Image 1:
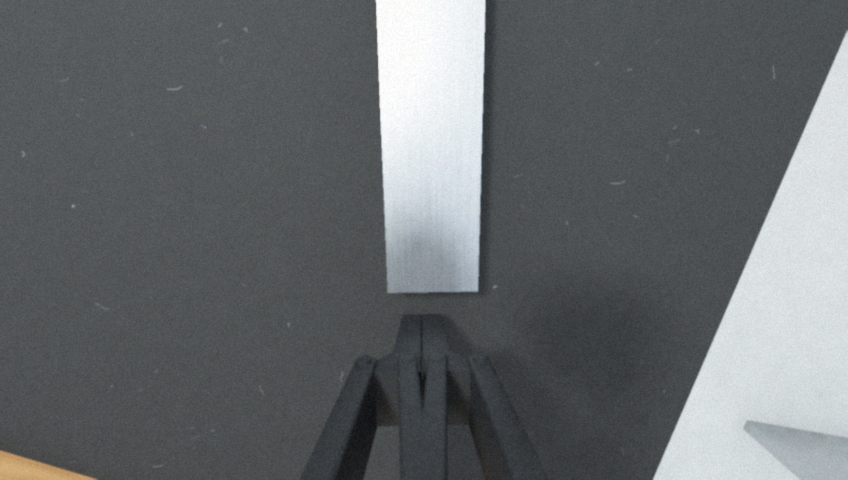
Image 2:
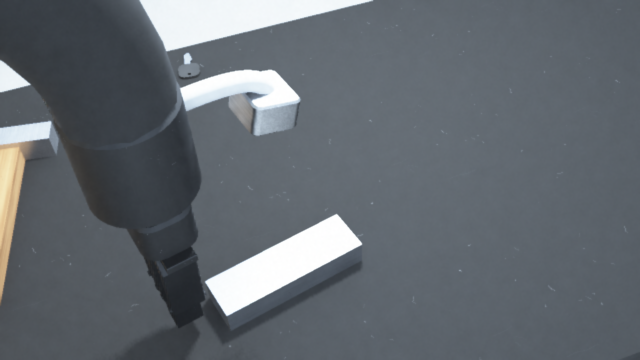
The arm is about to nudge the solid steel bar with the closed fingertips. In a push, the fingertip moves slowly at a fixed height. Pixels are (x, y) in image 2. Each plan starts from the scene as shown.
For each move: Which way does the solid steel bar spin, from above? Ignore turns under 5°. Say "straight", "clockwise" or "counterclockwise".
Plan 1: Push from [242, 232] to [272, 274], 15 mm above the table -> counterclockwise
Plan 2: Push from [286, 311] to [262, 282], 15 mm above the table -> clockwise
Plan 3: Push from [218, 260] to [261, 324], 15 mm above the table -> counterclockwise
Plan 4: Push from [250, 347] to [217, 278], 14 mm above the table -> clockwise
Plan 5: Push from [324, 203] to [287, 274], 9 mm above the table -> clockwise
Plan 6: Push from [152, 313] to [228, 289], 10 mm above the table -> straight
